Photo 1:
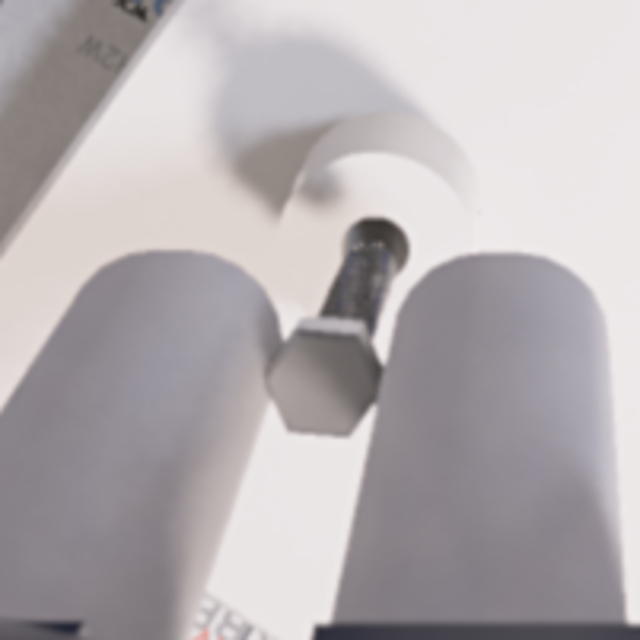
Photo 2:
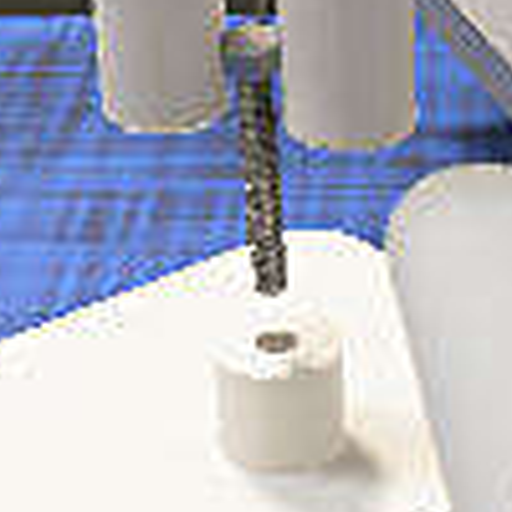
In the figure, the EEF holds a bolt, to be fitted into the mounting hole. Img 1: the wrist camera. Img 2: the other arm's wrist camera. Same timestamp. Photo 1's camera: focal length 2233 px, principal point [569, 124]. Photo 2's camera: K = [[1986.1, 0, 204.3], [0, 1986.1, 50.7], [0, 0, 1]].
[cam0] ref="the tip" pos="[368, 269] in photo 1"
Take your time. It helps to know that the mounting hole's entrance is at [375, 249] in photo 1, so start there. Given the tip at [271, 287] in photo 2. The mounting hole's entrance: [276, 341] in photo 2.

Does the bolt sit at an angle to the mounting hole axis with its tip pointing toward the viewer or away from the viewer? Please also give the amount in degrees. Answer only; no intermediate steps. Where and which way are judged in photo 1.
5.3 degrees away
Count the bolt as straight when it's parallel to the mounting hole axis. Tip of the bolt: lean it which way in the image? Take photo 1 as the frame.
Left
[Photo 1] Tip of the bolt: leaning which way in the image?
Right
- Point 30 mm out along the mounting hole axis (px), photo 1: [336, 397]
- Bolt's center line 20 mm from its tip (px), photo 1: [340, 339]
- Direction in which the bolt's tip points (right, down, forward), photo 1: [0.00, -0.15, 0.99]
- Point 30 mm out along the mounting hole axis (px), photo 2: [265, 93]
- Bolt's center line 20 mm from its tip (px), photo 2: [258, 128]
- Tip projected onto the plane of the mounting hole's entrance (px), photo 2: [273, 344]
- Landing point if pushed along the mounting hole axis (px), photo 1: [376, 239]
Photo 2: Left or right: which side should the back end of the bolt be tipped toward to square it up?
Right
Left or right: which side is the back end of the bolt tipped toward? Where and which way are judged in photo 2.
Left
